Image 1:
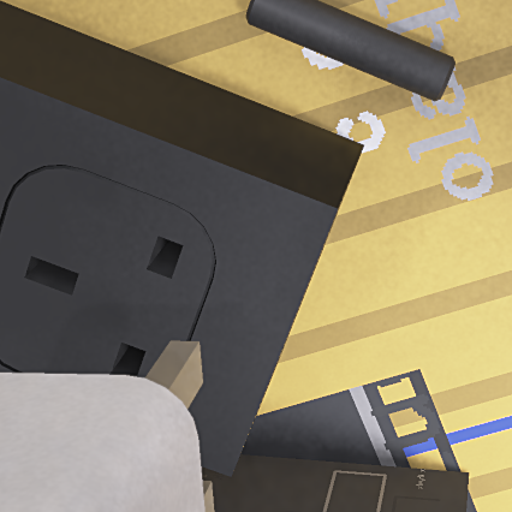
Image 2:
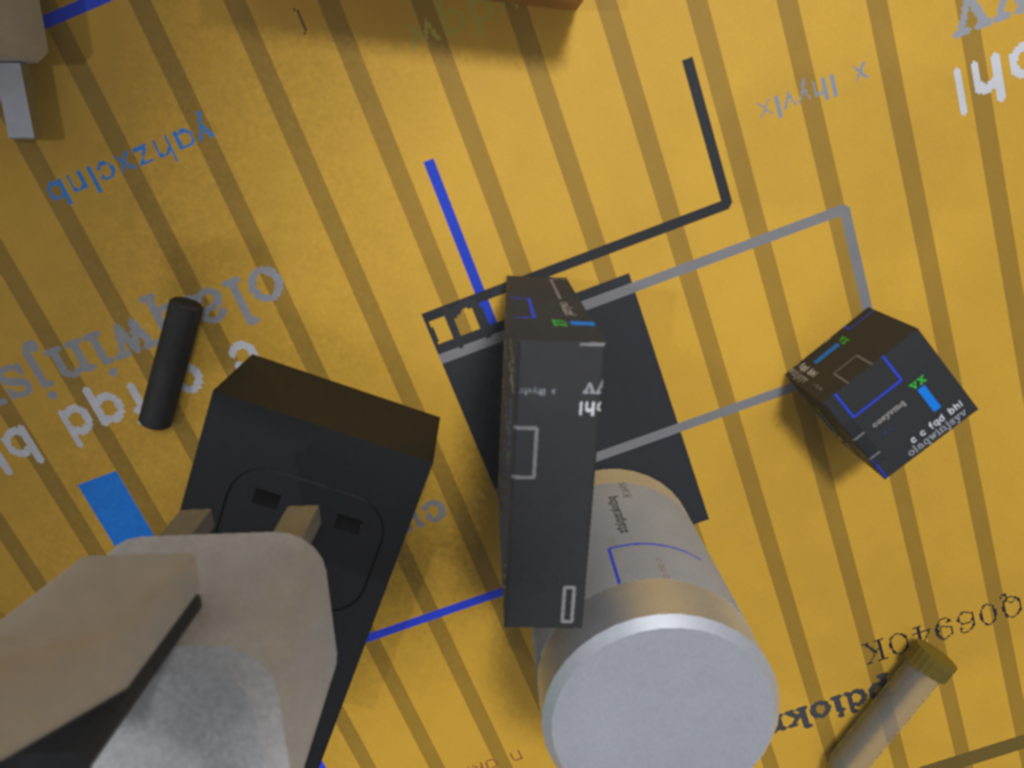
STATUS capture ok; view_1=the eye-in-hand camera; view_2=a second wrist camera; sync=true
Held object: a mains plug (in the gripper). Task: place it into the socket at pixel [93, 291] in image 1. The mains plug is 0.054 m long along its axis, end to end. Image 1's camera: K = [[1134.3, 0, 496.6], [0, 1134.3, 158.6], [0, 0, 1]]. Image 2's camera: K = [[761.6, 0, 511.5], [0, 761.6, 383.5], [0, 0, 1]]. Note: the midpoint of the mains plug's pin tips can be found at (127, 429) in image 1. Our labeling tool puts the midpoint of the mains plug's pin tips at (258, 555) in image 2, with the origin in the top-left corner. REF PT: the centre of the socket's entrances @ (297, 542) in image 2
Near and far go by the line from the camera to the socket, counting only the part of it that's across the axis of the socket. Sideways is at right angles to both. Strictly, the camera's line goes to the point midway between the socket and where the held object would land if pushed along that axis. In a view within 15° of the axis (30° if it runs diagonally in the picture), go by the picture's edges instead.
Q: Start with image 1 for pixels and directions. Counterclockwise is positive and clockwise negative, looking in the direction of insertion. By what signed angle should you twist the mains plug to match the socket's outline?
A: -22.7°
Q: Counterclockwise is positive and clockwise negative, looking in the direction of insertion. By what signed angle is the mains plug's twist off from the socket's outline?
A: +22.7°
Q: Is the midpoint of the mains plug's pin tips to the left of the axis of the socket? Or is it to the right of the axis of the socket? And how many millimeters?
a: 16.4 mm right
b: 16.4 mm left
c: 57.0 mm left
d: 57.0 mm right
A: a
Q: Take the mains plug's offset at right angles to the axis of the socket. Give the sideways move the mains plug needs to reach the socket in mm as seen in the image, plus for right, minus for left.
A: -16.4 mm
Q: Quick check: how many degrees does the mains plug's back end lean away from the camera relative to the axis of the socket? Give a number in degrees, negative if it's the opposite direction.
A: -0.8
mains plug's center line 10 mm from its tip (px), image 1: (101, 468)
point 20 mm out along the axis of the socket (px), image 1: (47, 347)
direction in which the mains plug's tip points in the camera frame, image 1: [0.04, -0.30, 0.95]
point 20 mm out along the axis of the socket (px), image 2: (278, 584)
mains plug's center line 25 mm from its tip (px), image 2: (215, 630)
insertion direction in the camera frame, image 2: [-0.04, -0.30, 0.95]
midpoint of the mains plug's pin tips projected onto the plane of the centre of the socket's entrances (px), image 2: (300, 478)
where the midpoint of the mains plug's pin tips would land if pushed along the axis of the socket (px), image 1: (200, 307)
